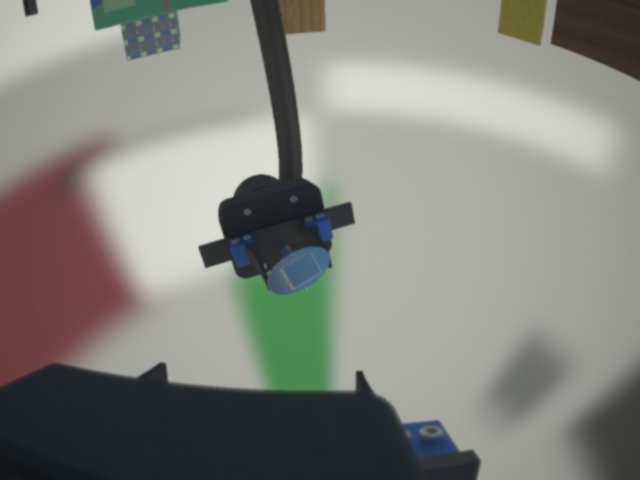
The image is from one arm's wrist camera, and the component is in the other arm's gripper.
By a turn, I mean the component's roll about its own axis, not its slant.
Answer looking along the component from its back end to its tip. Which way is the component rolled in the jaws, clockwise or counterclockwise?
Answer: Clockwise
